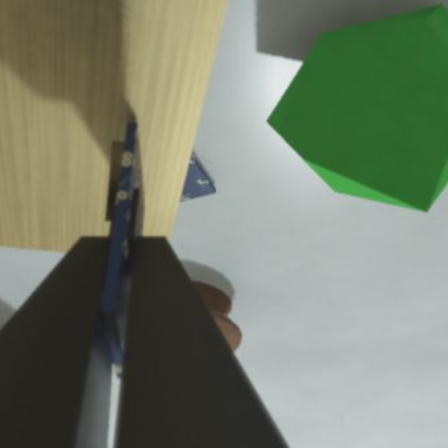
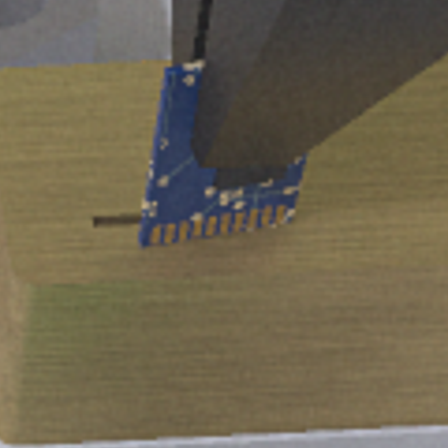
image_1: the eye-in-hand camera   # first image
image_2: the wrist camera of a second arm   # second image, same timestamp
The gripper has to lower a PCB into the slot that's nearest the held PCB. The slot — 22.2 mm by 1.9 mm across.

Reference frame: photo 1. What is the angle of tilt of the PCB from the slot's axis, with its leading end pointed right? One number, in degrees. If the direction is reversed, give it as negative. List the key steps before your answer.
Leading end at (137, 167)
30 mm back along its center line: (116, 339)
If it were straight, that would be at (122, 339)
The difference has a component of 5.3 px left
At about 7.39 px/mm, that's 5.3 / 7.39 = 0.7 mm
Its tail end leans asin(0.7 / 30) = 1° that way, so its leading end points right
So: 1
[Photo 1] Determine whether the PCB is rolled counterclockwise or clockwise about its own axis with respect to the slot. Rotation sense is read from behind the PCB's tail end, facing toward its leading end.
counterclockwise
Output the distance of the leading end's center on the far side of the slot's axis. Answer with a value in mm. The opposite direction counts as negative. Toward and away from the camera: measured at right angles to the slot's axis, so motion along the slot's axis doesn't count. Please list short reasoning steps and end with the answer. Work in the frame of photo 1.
Photo 1: leading end at (137, 167), slot at (113, 184)
Photo 2: leading end at (214, 232), slot at (171, 217)
Let g be the gap along the axis, d the offset away from photo 1's camera, and s the offset to the right in photo 1
s ≈ 3.5 mm
In photo 1 it looks -3.1 mm out along the axis: 0.79 g + 0.61 d - 0.01 s = -3.1
In photo 2 it looks 6.2 mm across the axis (right is positive): -0.95 d + 0.31 s = 6.2
Solving: g = 0.3 mm, d = -5.4 mm
So: -5.4
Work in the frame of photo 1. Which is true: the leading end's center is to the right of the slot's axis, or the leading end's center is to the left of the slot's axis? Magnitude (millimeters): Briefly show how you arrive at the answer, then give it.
Leading end at (137, 167), slot at (113, 184)
Gap along the axis ≈ 0.3 mm
Pushed straight in, it lands at (137, 166)
Its miss has a component of 21.5 px right
Scale that way ≈ 6.06 px/mm
Offset = 21.5 / 6.06 = 3.5 mm
So: 3.5 mm right
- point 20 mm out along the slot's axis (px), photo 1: (102, 289)
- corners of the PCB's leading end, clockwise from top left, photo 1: (127, 121), (138, 121), (145, 207), (136, 207)
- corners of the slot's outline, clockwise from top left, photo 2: (92, 217), (248, 208), (251, 218), (94, 226)
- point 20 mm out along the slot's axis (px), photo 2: (192, 112)
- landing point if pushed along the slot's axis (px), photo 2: (214, 233)
